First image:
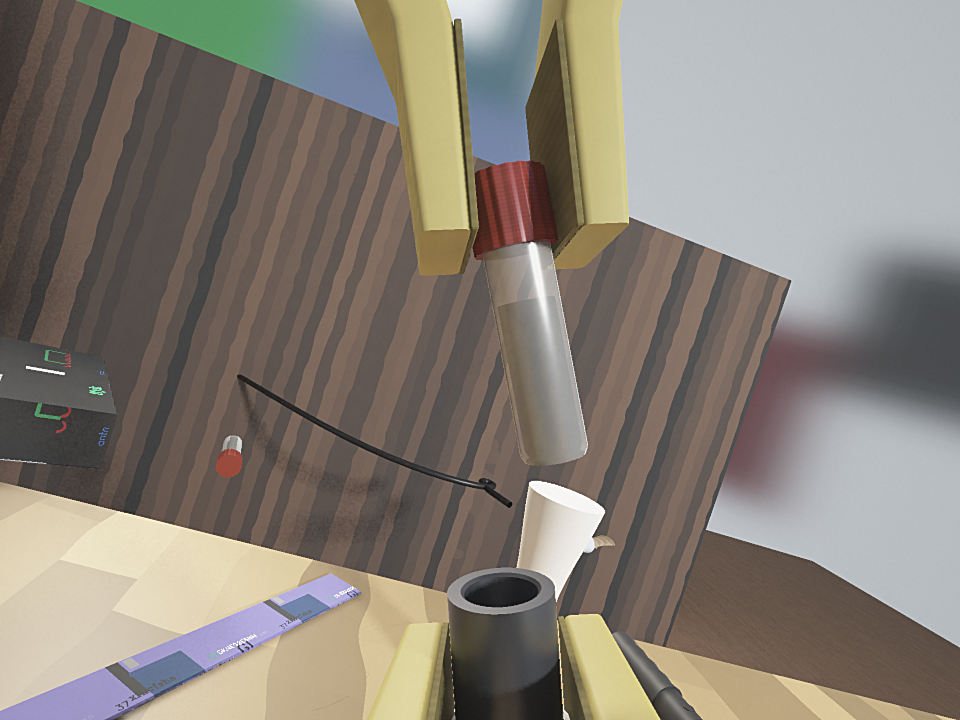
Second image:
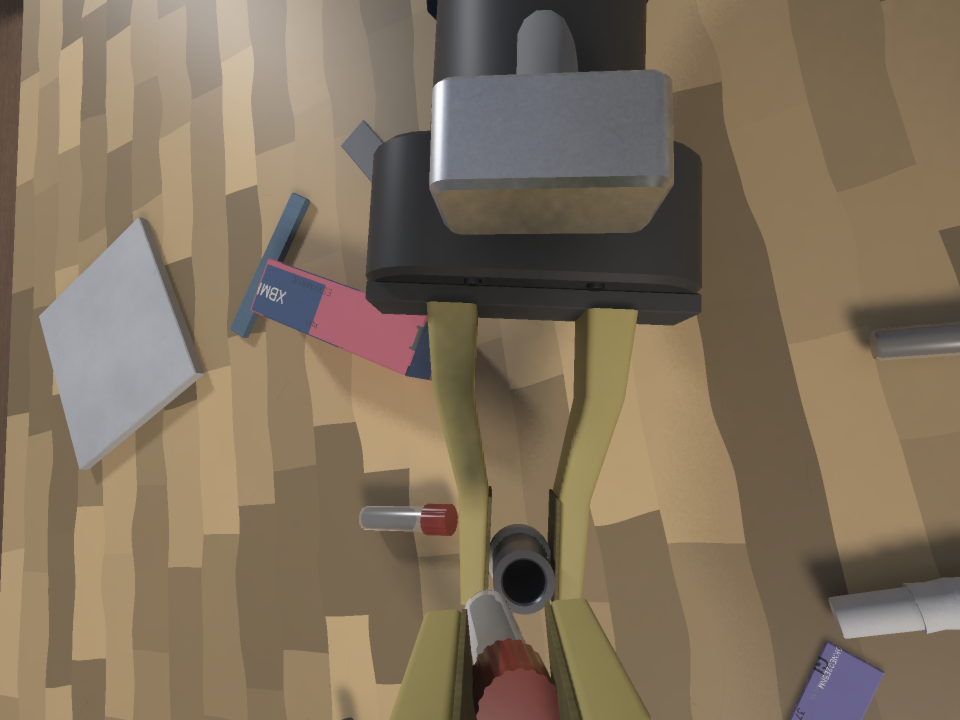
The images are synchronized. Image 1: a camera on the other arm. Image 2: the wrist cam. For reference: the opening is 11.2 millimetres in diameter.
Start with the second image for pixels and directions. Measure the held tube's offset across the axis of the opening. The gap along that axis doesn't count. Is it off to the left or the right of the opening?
left
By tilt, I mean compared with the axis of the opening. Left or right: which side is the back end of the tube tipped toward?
Right
